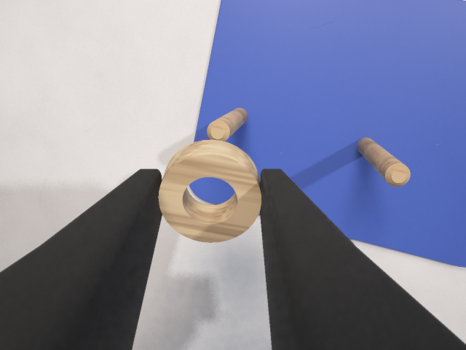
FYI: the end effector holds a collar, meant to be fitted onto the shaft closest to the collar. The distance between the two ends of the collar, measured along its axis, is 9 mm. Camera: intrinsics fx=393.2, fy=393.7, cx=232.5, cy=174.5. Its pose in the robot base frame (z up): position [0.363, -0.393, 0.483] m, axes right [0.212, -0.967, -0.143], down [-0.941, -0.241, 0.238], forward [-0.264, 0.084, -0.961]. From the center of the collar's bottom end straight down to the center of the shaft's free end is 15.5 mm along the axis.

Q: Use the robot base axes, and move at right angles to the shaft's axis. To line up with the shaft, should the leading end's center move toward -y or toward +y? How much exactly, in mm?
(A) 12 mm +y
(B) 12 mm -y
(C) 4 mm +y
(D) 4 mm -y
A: C
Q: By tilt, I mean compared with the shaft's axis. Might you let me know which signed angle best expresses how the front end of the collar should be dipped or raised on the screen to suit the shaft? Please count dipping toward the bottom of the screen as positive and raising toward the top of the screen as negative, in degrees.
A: +14°
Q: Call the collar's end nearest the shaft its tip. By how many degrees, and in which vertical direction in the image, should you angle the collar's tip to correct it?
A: 14° down
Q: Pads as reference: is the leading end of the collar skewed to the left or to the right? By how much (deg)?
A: 0 degrees
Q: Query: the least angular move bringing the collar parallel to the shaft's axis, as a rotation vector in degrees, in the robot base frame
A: [-11, 12, 0]
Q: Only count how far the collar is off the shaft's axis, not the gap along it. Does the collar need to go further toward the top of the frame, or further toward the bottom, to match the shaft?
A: Further toward the top
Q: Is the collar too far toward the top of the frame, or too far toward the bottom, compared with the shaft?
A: Too far toward the bottom
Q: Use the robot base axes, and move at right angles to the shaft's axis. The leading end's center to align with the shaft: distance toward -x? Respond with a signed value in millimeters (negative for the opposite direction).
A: -11
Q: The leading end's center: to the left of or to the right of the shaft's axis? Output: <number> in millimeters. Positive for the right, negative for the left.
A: 1
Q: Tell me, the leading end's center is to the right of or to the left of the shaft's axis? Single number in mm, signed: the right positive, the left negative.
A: 1
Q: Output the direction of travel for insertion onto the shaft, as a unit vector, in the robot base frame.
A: [0.00, 0.00, -1.00]
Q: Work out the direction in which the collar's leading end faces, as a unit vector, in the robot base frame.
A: [0.21, 0.19, -0.96]
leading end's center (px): (211, 183)
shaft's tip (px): (217, 132)
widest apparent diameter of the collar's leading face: 95 px
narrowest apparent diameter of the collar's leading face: 83 px
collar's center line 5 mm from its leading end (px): (210, 192)
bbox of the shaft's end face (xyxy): [210, 125, 223, 139]
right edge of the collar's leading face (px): (259, 181)
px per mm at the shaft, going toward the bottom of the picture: 3.2
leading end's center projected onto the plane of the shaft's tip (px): (221, 170)
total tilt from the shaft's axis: 16 degrees
